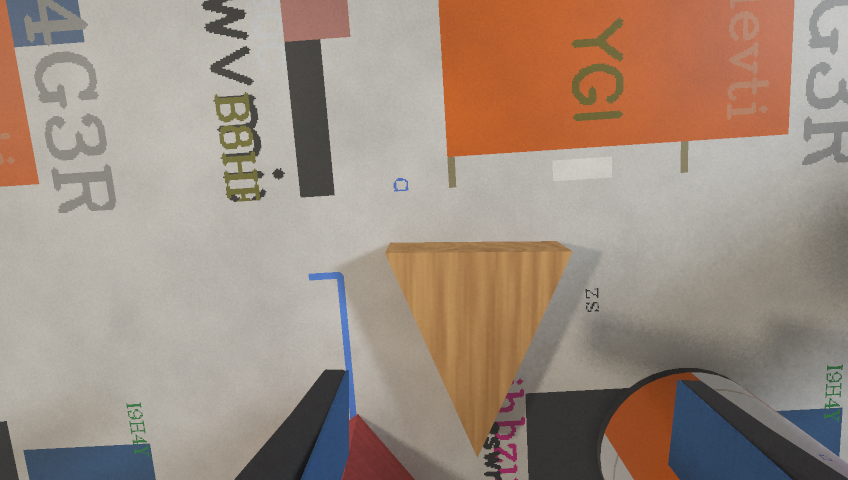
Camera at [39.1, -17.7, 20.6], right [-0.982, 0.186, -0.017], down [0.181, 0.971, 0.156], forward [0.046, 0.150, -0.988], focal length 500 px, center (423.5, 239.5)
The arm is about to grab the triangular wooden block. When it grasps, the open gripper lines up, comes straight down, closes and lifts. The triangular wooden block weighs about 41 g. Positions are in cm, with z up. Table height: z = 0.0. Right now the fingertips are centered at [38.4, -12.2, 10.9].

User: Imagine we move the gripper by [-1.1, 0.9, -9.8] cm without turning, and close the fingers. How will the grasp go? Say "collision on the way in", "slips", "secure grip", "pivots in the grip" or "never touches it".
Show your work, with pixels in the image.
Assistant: Open fingertips: [419, 306] and [586, 311]
Their height above the table: 1.1 cm
Way in: a finger hits the triangular wooden block at [418, 327].
Answer: collision on the way in

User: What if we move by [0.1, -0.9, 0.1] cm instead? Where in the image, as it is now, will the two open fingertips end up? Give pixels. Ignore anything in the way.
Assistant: [335, 376] and [667, 387]

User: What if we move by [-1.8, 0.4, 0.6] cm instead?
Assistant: [437, 430] and [780, 441]
